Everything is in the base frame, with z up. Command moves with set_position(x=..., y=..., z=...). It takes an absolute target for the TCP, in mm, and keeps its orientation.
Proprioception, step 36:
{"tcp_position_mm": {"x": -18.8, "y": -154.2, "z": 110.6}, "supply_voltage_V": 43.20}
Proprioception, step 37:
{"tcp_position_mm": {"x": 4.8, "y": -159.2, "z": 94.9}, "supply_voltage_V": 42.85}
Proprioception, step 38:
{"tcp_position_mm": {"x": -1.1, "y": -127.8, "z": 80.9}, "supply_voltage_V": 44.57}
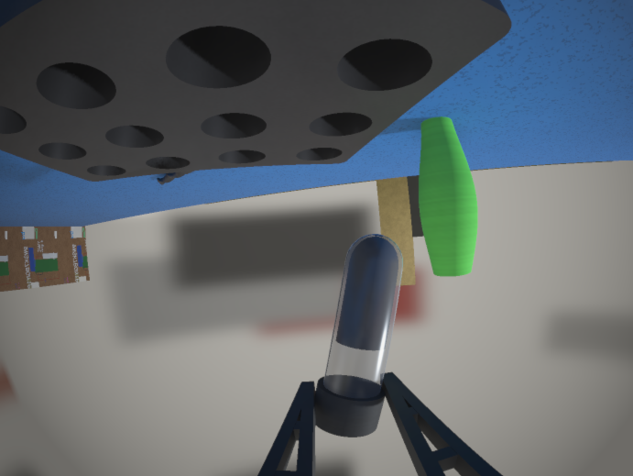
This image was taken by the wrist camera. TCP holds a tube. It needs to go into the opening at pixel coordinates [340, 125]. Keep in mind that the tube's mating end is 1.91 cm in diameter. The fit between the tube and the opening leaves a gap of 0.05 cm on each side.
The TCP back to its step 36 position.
set_position(x=-18.8, y=-154.2, z=110.6)
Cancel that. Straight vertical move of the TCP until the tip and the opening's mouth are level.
set_position(x=-1.1, y=-127.8, z=45.4)
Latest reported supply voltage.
44.57 V
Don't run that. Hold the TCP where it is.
set_position(x=-1.1, y=-127.8, z=80.9)
